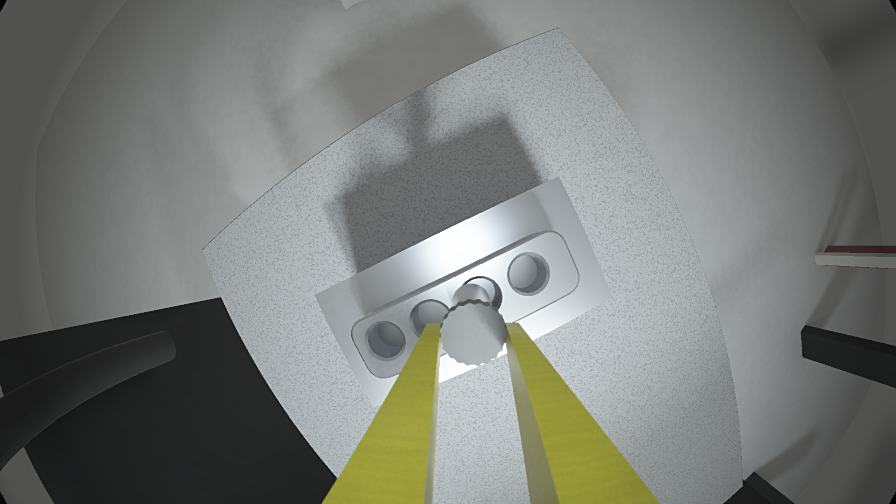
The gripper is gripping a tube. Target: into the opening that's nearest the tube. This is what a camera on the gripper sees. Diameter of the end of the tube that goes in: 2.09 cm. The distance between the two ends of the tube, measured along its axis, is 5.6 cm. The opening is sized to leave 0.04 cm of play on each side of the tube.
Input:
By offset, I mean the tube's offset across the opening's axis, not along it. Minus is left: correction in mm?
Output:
5.2 mm
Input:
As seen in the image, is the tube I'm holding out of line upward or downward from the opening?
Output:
downward
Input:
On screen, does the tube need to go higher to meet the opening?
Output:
Yes
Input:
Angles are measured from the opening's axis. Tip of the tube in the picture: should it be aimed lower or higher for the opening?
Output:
lower
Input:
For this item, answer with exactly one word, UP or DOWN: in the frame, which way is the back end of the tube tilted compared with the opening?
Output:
DOWN
